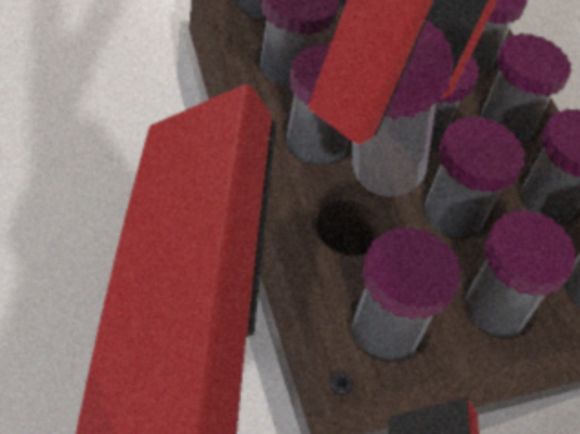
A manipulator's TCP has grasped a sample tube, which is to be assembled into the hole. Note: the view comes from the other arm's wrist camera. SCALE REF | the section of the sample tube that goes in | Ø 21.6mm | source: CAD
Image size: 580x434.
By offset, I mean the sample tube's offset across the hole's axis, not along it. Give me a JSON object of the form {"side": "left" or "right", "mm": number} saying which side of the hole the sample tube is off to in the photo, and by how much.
{"side": "right", "mm": 6}
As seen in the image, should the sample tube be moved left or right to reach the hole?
Left
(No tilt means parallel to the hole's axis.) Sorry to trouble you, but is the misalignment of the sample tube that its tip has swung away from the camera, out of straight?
Yes
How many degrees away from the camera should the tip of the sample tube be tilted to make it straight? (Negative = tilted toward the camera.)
-17°
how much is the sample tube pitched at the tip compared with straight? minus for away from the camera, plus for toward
-17°
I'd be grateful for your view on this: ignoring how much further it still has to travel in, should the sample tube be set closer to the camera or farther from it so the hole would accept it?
farther
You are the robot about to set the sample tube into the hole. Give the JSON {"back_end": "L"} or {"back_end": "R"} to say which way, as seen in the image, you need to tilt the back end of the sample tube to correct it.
{"back_end": "R"}
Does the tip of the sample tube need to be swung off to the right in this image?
No.
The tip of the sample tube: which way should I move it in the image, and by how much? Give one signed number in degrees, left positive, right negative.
7°
